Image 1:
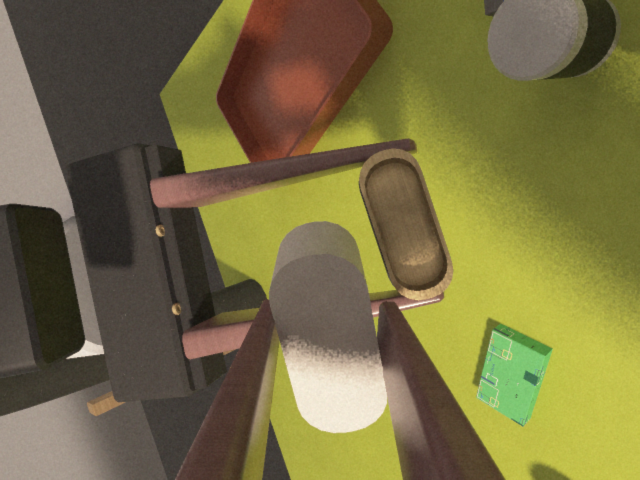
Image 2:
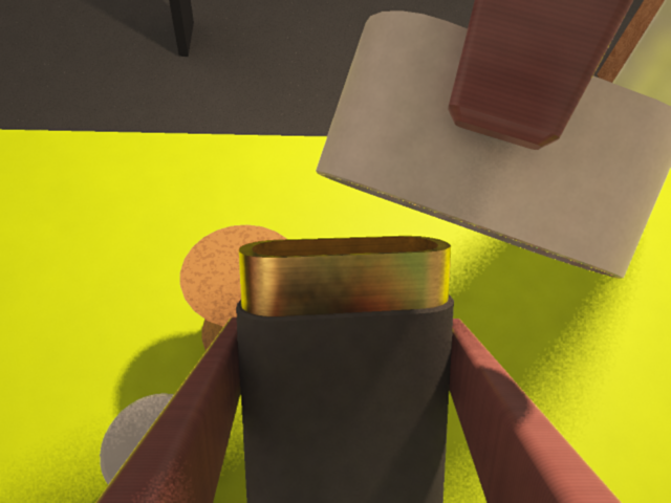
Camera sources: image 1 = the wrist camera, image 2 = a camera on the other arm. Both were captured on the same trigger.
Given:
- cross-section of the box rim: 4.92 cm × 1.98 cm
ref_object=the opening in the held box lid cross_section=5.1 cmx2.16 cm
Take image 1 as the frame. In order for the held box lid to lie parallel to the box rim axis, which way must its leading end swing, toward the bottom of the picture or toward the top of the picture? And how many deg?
Down, 18 deg

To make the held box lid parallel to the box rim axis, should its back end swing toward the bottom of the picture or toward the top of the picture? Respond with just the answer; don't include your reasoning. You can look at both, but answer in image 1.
Up

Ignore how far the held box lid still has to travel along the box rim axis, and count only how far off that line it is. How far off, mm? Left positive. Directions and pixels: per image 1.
23.3 mm

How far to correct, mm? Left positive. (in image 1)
-23.3 mm

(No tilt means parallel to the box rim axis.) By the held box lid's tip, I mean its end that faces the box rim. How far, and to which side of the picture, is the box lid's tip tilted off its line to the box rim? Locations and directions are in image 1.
9° to the left

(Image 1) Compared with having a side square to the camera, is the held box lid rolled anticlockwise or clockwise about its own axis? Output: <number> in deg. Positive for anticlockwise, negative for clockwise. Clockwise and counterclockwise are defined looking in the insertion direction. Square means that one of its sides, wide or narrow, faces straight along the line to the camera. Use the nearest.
+9

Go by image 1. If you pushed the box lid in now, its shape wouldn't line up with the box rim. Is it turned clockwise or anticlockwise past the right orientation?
It's turned clockwise past it.

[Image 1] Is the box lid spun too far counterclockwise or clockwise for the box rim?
Clockwise

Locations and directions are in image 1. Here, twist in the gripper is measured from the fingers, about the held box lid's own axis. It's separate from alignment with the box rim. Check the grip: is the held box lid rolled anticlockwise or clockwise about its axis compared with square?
Anticlockwise

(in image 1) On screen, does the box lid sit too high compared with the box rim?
No

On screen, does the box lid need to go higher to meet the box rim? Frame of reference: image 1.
Yes
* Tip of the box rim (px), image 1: x=405, y=224
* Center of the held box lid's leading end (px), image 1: x=328, y=303
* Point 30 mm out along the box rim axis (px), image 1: x=408, y=225
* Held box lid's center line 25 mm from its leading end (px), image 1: x=330, y=350
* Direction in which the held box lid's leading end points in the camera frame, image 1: [0.00, -0.35, 0.94]
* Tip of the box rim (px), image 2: x=346, y=245
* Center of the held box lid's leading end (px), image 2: x=463, y=225
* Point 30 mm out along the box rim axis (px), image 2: x=345, y=111
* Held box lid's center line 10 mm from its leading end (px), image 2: x=484, y=169
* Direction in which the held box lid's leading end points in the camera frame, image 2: [-0.33, 0.94, 0.11]
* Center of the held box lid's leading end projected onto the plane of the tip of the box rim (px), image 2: x=460, y=277
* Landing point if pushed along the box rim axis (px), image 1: x=332, y=298
